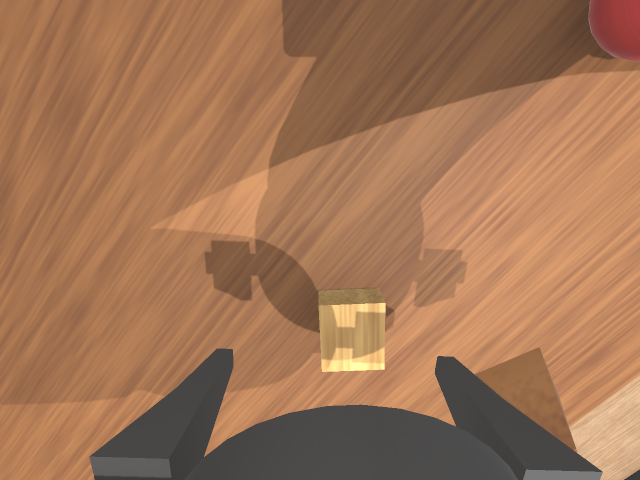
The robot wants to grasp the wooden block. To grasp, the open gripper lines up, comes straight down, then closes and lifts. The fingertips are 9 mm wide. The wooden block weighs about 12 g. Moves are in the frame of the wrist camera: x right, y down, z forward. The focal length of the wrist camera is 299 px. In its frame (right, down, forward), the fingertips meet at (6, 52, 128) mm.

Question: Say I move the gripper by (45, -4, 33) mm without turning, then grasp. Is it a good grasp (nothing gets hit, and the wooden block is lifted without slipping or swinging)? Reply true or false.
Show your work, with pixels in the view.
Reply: Open fingertips: (334, 325) and (495, 330)
Their height above the table: 6 mm
Way in: a finger hits the wooden block at (325, 341).
Answer: false
